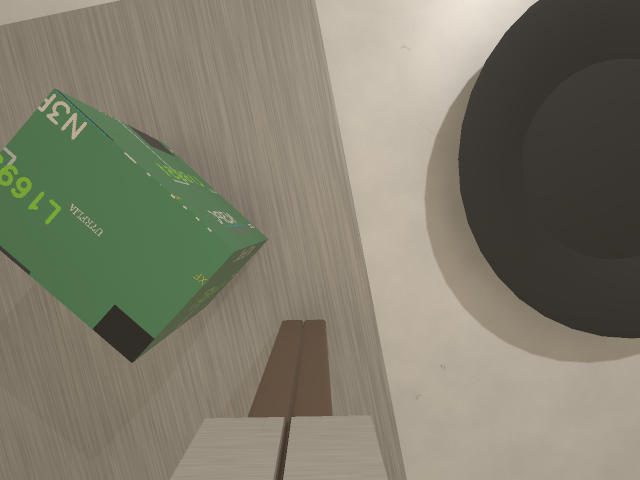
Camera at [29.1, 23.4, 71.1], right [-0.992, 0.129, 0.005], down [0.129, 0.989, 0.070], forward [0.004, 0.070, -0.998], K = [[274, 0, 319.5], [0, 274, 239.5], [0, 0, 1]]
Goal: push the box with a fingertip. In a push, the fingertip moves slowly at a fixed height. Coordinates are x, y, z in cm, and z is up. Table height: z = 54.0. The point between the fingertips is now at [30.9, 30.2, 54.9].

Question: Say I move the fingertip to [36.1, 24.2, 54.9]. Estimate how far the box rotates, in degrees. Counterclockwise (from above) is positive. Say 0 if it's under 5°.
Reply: 0
